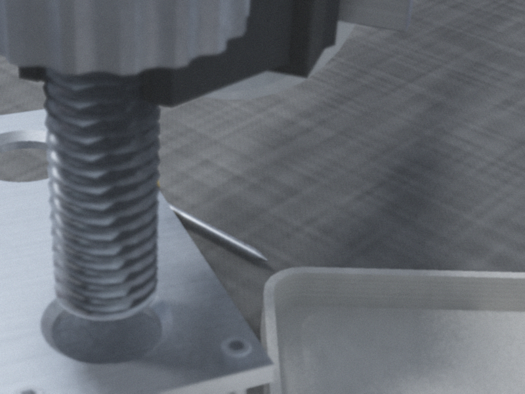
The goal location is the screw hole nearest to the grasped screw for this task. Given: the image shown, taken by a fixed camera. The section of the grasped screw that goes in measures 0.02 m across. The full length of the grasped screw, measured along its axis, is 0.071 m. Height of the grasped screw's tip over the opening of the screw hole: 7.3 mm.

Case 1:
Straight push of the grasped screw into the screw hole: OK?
Yes. It's lined up and straight, so guide it straight in.
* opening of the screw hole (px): (106, 321)
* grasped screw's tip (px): (106, 290)
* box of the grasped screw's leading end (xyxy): [58, 263, 153, 320]
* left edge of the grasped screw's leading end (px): (58, 292)
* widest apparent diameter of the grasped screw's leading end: 96 px
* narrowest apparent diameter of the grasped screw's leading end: 57 px
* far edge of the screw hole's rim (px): (106, 287)
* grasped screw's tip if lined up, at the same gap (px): (106, 290)
